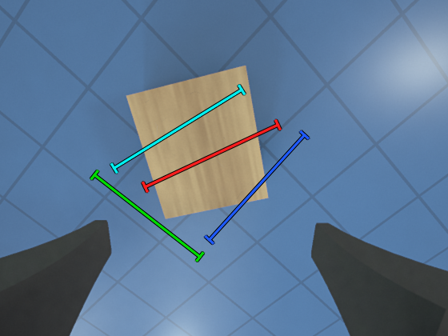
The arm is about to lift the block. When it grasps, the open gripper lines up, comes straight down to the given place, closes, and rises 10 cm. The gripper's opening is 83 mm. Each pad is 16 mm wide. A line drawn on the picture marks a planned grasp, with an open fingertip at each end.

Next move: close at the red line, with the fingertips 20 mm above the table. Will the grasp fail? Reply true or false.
false
